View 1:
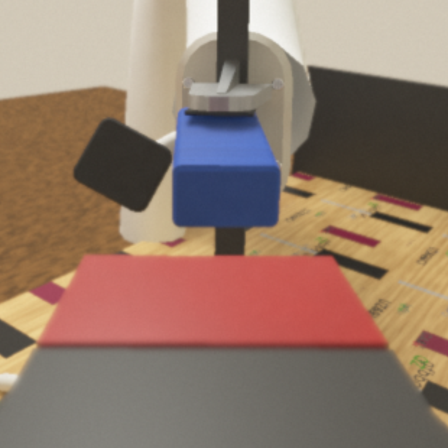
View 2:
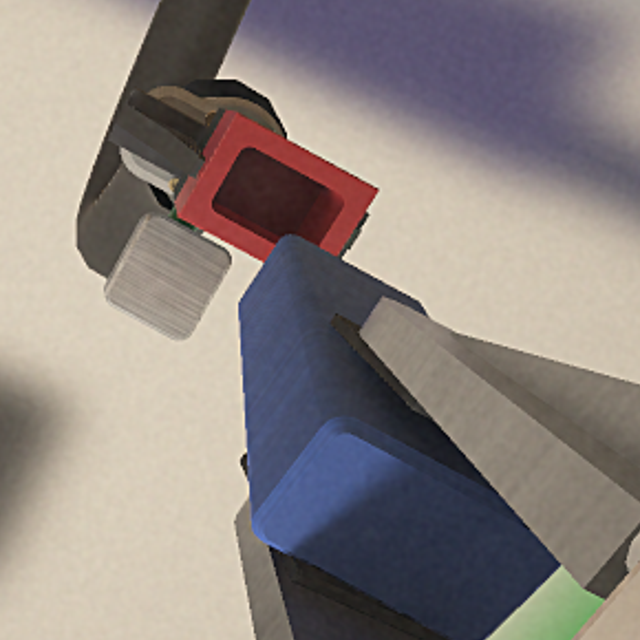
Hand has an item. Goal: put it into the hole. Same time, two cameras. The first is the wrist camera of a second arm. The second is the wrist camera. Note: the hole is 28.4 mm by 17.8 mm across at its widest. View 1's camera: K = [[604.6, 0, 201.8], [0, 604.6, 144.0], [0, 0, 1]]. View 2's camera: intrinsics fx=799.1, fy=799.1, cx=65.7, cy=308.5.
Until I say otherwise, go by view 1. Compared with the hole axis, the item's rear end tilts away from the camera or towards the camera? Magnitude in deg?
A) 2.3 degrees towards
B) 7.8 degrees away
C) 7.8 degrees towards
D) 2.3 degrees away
C

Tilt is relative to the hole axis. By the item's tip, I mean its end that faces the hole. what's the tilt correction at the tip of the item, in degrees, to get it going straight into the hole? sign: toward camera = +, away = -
+7.8°

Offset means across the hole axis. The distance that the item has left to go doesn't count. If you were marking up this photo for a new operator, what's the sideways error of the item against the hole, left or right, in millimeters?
Right, 7 mm

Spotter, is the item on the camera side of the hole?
Yes
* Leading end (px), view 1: [226, 198]
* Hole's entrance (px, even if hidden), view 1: [207, 338]
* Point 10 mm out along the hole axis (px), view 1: [206, 312]
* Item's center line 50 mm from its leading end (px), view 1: [218, 143]
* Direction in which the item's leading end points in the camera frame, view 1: [0.02, 0.29, -0.96]
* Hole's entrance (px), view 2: [277, 203]
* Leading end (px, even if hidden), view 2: [328, 306]
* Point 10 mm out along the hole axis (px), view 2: [283, 209]
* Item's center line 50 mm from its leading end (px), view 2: [381, 459]
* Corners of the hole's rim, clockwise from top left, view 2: [245, 142], [348, 198], [308, 262], [207, 208]
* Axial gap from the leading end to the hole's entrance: 0.058 m
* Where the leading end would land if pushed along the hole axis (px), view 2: [278, 246]
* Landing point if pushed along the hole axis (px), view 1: [243, 286]

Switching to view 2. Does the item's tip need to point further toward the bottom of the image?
Yes

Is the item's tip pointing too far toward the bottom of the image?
No
